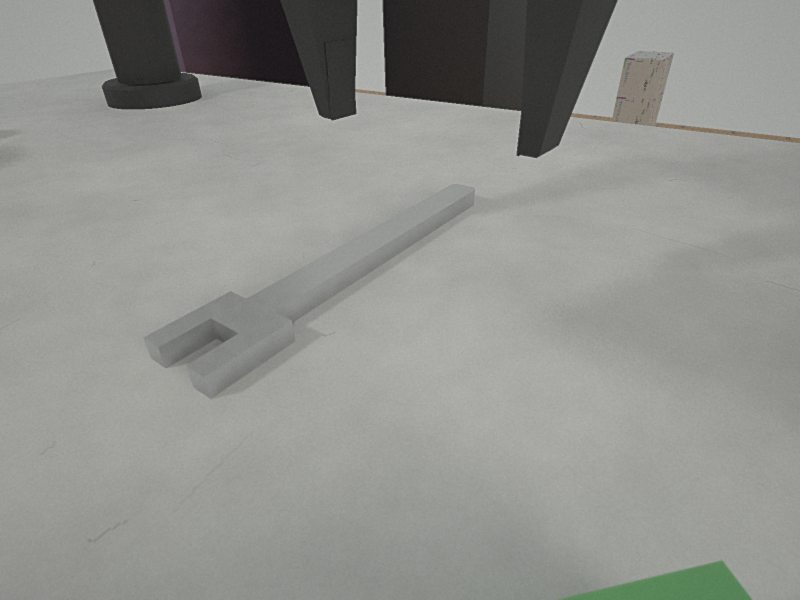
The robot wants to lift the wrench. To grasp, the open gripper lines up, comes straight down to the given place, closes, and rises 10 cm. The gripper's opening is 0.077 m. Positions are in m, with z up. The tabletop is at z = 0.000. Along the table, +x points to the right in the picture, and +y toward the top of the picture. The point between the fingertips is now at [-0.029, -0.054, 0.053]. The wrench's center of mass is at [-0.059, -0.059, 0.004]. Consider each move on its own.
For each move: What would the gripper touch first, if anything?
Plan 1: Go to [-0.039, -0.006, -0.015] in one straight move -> The table
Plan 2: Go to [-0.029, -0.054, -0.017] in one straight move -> The table
